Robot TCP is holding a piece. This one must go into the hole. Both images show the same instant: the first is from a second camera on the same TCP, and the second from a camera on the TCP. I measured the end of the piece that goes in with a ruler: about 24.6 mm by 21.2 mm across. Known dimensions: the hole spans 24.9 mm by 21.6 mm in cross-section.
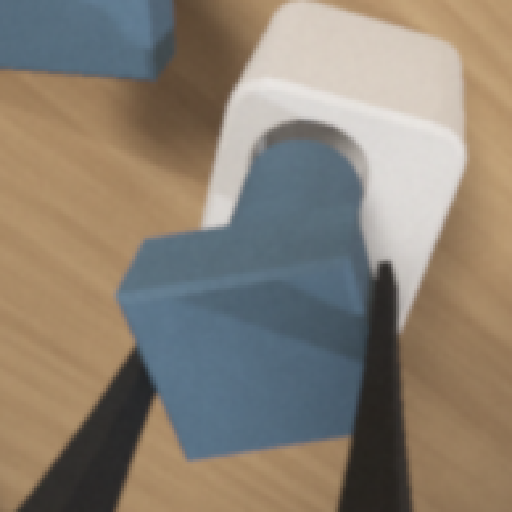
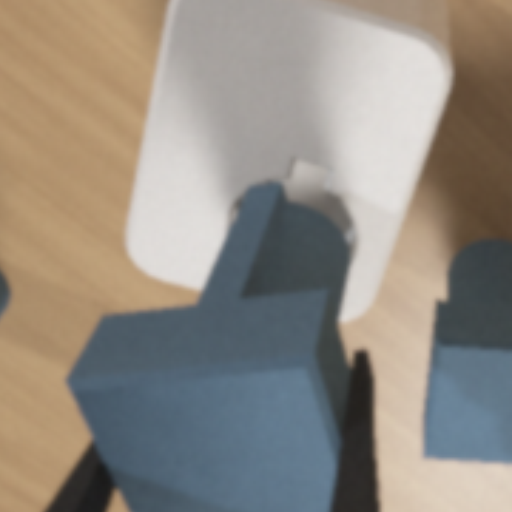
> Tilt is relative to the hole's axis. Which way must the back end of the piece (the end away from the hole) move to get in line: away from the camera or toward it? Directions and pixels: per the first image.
Away from the camera
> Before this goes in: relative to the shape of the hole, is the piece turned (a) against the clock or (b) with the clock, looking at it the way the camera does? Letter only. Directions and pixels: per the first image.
a
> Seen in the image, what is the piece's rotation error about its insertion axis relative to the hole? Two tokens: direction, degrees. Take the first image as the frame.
anticlockwise 27
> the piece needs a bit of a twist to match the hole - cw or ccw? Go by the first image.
cw
